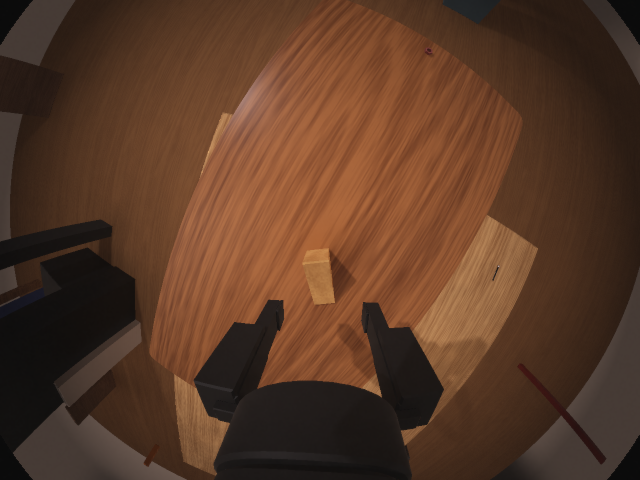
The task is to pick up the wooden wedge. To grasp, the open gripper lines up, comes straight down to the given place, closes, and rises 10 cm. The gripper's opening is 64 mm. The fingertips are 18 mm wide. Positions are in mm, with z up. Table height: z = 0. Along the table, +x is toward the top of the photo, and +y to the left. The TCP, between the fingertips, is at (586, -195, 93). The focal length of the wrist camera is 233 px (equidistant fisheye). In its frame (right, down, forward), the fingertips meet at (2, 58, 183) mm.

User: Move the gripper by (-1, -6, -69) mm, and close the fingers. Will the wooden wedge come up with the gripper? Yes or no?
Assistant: Yes

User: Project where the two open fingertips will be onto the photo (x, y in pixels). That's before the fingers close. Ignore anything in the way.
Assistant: (300, 281) and (359, 282)

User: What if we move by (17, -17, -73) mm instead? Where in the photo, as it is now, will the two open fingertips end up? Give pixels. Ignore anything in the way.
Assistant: (310, 264) and (369, 265)

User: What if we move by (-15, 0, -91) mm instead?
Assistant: (298, 285) and (351, 286)

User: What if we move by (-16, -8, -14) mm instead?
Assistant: (296, 318) and (367, 319)

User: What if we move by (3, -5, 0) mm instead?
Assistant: (289, 306) and (367, 308)
